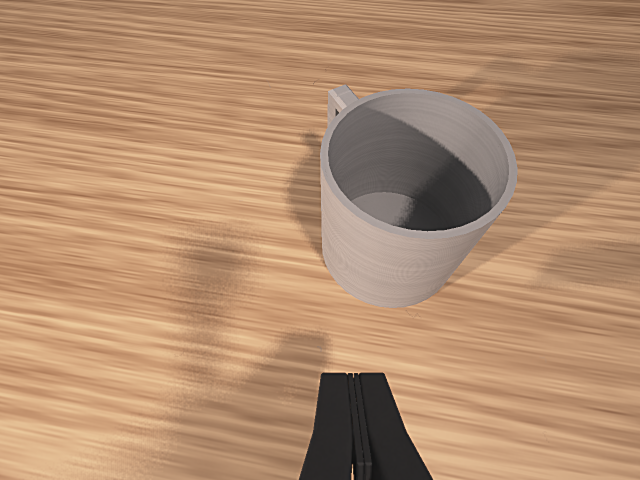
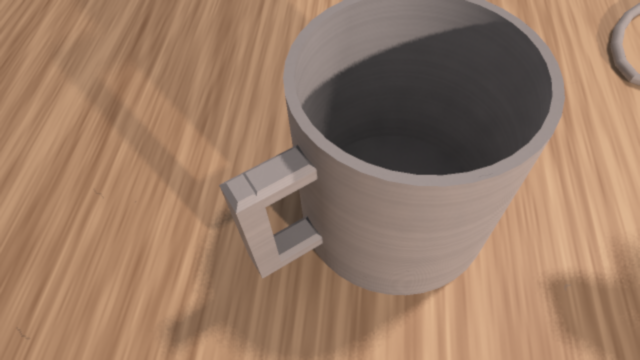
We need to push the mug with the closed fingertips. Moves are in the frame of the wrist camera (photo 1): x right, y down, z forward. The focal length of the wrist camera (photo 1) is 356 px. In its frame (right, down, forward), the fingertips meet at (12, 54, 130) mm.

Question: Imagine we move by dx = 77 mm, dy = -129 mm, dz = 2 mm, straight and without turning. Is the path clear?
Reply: Yes

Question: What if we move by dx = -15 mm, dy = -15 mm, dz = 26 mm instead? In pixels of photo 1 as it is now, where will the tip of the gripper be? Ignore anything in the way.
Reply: (312, 328)

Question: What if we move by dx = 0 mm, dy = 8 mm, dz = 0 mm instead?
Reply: (352, 409)

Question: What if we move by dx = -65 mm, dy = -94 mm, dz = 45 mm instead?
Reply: (212, 160)

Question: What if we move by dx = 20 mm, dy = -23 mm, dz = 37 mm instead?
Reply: (387, 306)
